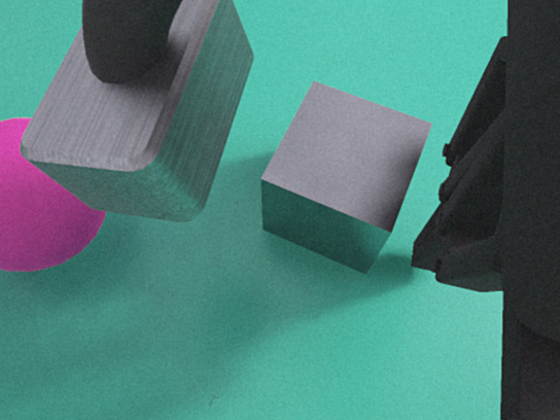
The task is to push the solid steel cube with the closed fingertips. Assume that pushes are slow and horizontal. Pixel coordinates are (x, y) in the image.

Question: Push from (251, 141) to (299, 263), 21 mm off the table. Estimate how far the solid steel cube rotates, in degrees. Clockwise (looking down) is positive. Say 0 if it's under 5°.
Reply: -38

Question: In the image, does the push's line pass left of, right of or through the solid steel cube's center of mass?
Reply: Left of it

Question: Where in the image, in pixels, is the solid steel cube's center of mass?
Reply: (340, 181)

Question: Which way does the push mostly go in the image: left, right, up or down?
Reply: down
